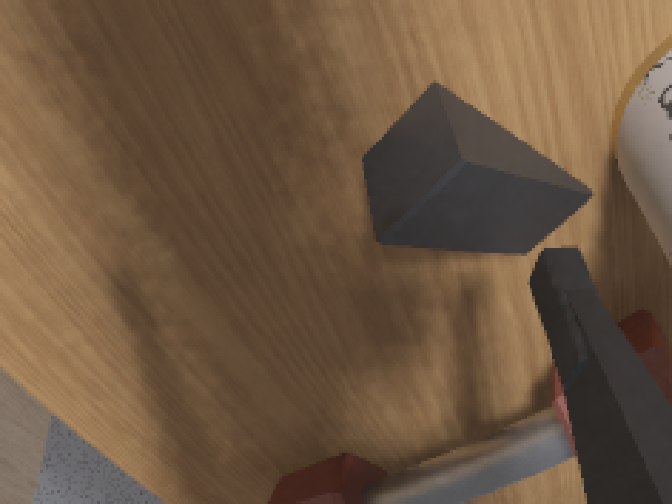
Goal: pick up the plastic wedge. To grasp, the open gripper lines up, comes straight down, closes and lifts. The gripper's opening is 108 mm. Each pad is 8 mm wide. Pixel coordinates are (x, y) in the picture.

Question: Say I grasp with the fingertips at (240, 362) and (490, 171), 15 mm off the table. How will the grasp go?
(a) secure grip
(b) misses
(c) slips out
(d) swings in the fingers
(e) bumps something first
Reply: e
